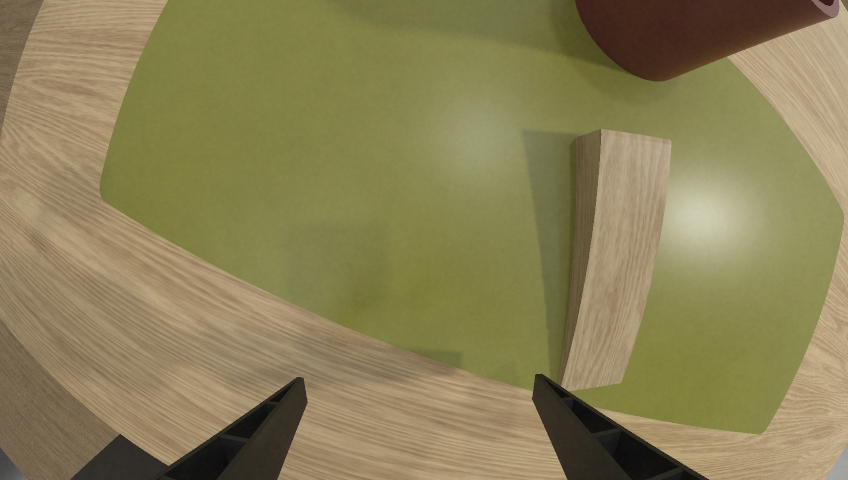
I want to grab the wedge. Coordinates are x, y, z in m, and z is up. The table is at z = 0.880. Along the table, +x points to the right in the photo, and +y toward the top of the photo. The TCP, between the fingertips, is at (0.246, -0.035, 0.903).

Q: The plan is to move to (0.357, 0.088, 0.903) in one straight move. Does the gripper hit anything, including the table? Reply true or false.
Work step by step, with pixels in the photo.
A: Path of the gripper's tip: (419, 393) to (691, 72)
Height above the table: 0.023 m to 0.023 m
Nothing is in the way.
Answer: false
